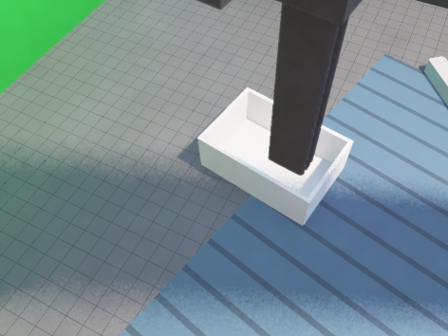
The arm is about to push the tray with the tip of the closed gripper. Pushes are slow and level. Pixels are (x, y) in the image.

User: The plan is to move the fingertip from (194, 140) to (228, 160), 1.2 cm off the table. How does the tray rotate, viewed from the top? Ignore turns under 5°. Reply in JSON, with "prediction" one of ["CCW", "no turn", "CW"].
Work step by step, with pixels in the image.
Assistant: In the image, it goes mostly right.
The center of mass is at (273, 156).
The push's line passes below the center of mass.
Pushing right, below the center of mass, turns it counterclockwise.
Answer: {"prediction": "CCW"}
